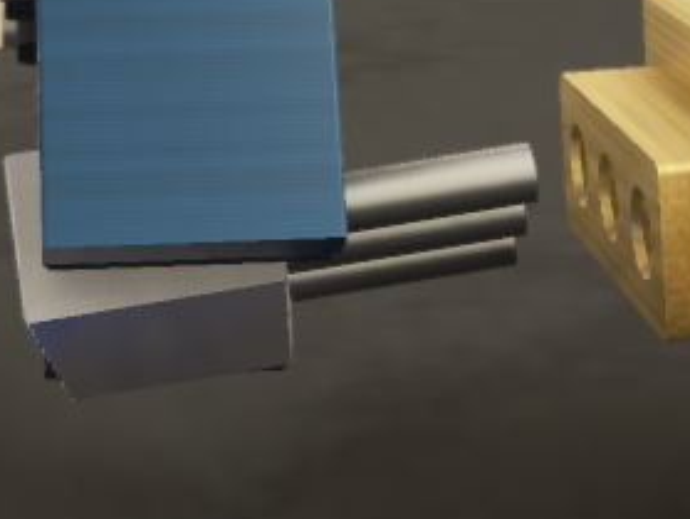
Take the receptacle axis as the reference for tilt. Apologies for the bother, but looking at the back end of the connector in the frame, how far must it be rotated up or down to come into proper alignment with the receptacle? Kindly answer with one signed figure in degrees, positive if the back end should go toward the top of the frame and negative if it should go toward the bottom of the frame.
+5°
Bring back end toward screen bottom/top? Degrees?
Toward screen top, 5°
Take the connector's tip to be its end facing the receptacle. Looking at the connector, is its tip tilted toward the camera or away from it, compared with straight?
toward
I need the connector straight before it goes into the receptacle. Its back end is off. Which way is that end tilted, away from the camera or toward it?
Away from the camera.
